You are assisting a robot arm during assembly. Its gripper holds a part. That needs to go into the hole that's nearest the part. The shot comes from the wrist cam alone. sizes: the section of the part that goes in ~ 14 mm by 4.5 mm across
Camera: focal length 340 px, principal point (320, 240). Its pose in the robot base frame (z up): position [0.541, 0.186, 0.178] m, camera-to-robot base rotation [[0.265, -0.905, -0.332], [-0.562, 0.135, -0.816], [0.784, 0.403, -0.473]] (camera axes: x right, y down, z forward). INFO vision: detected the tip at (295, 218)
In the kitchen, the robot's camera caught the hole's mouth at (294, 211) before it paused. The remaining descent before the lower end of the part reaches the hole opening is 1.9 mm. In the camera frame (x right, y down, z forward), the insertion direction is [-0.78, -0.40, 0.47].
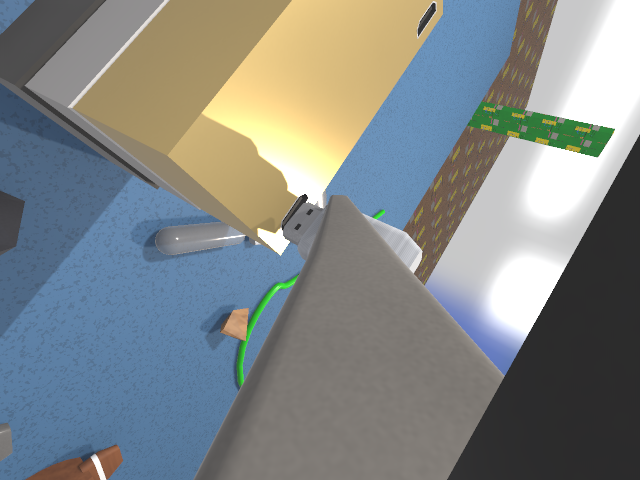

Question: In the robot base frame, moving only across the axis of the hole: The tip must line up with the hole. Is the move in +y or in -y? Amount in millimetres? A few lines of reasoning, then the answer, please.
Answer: Move down in the image ≈ -1.7 mm, along [-0.94, 0.34, 0.00]
Move away from the camera ≈ 0.4 mm, along [-0.34, -0.94, 0.00]
y: -1.7 × 0.34 + 0.4 × -0.94 = -1.0 mm
Answer: -y, 1.0 mm
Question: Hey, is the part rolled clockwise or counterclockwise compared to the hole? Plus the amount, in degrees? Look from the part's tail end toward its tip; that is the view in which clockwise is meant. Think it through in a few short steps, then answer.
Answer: Across its tip, its midline runs from (282, 234) to (308, 202)
Matched to the hole, that would run from (283, 236) to (307, 200)
So it's rolled about 8° clockwise
Answer: clockwise, 8 deg
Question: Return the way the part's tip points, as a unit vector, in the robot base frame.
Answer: [0.01, 0.01, -1.00]
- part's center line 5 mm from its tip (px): (307, 224)
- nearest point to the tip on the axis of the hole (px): (298, 213)
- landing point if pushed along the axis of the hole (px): (291, 216)
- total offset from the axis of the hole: 1.7 mm
